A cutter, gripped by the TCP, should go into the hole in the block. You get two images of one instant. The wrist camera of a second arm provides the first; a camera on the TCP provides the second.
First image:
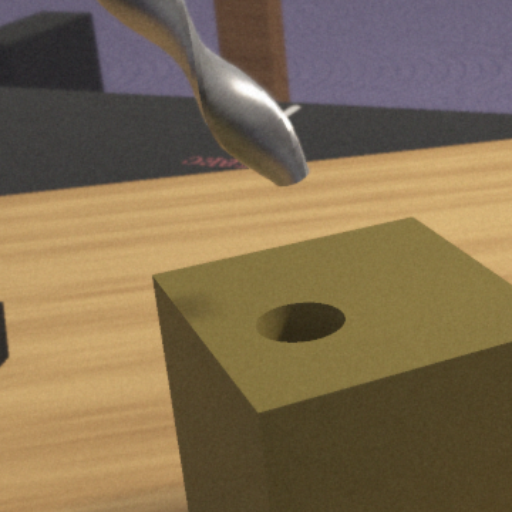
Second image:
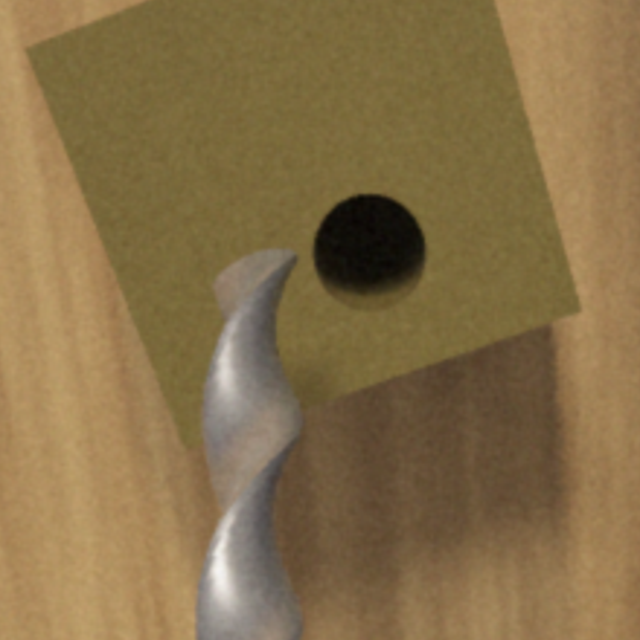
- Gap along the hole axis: 19.8 mm
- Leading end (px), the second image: [255, 272]
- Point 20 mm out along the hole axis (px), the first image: [289, 203]
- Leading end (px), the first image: [291, 176]
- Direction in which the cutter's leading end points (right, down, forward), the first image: [0.56, 0.70, 0.44]

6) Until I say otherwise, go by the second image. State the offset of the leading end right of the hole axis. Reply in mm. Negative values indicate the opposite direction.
-13.1

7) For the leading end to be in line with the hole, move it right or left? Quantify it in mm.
13.1 mm right
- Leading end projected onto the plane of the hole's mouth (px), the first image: [301, 287]

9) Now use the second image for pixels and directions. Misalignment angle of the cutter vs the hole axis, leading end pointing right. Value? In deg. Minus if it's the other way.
-1

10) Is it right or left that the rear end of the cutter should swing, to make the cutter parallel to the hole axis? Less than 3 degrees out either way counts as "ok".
ok
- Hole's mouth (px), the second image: [369, 253]

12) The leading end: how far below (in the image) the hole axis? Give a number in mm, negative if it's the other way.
-0.8

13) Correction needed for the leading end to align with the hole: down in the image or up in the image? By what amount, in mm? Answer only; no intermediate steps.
0.8 mm down
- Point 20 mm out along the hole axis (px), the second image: [368, 279]
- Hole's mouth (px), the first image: [300, 321]
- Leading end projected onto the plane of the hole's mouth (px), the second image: [265, 246]

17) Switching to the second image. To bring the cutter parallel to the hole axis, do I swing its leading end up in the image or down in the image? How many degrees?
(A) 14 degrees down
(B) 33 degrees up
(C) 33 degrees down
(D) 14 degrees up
C

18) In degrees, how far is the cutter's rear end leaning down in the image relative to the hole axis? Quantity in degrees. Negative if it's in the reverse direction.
33
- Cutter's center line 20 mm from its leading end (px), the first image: [211, 79]
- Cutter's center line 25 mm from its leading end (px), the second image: [252, 433]

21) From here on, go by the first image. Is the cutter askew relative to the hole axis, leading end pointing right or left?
Right

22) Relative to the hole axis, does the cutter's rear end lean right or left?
Left
